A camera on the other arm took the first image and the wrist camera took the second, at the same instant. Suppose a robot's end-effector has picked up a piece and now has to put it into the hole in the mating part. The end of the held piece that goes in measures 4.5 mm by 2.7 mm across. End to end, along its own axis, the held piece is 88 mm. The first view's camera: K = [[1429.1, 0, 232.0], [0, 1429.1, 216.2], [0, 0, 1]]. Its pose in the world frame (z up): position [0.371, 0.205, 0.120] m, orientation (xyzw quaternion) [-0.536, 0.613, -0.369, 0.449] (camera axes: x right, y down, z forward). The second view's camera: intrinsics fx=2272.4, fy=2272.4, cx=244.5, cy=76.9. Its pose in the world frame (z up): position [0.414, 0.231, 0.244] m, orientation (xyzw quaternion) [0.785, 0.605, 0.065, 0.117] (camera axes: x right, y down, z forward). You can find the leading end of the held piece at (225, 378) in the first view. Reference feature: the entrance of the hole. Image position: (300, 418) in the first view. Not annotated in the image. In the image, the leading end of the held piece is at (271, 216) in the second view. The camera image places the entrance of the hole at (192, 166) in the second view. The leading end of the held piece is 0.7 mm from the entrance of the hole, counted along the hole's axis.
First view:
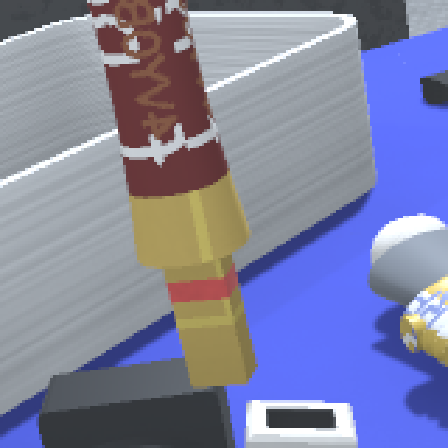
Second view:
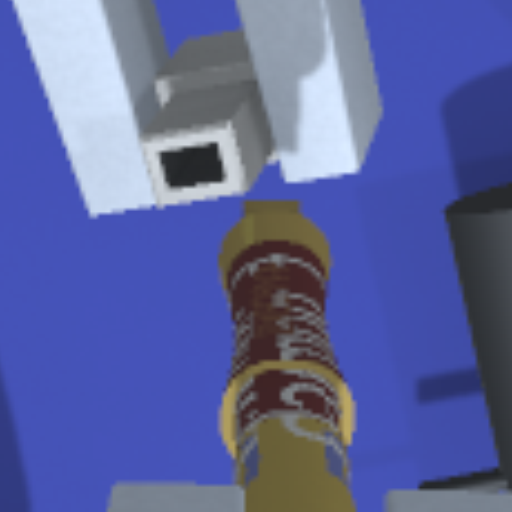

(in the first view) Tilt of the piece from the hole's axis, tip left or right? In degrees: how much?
13° right

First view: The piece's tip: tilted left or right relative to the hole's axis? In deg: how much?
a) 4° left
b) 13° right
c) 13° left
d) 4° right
b

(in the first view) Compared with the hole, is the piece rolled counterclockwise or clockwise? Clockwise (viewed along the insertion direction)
clockwise

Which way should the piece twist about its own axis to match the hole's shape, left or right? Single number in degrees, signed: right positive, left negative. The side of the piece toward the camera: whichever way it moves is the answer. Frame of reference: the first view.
16

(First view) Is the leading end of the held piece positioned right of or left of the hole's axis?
left

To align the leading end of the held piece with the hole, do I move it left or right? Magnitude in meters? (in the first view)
0.006 m right

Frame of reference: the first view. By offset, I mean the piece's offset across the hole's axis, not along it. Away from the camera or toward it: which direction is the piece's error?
Away from the camera.

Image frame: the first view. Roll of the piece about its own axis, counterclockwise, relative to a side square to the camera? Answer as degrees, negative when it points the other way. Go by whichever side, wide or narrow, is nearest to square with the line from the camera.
-22

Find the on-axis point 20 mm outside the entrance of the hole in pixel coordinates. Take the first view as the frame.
(313, 152)

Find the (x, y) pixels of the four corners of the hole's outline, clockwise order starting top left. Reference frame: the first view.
(267, 408), (331, 409), (334, 428), (269, 426)

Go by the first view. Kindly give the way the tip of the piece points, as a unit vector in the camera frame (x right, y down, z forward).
[0.21, 0.93, 0.32]

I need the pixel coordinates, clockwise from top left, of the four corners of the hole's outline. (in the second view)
(160, 153), (215, 144), (224, 178), (169, 188)

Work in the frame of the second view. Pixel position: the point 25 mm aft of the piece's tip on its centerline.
(280, 331)

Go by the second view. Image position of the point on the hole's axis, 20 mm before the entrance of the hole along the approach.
(126, 260)

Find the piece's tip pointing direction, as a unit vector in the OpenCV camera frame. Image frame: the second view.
[-0.01, -0.26, 0.97]

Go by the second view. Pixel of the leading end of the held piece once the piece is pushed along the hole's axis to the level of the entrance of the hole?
(272, 212)

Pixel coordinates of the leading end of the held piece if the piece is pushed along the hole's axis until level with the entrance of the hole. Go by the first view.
(224, 386)

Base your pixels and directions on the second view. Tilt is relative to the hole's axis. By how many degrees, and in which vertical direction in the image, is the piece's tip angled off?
3° down

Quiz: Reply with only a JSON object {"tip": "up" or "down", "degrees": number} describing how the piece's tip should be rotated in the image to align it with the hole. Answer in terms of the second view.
{"tip": "up", "degrees": 3}
